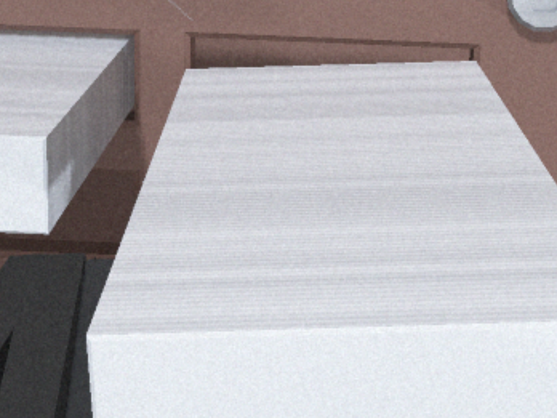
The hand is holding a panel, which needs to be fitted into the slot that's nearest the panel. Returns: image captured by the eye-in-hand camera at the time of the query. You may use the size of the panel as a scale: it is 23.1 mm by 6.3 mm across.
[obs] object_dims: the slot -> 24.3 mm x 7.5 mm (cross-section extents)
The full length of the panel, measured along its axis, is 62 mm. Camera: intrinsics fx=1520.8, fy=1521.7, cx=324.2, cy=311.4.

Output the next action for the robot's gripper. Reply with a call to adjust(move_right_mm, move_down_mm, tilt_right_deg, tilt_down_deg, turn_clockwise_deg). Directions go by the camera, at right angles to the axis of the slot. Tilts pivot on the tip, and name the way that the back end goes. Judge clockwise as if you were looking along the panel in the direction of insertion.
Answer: adjust(-0.2, 0.4, -2, 0, 4)

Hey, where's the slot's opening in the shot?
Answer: (330, 87)

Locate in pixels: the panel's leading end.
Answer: (331, 103)

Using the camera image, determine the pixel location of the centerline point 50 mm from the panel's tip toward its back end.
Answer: (355, 305)

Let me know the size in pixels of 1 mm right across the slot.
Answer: 11.6

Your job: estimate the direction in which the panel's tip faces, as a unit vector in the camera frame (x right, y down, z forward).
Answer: [-0.02, -0.33, 0.94]

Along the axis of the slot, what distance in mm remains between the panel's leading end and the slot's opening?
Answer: Hard to tell when looking along the axis: roughly 3 to 17 mm. A look from the side would help.

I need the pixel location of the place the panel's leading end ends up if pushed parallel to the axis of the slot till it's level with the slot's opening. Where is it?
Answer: (332, 83)
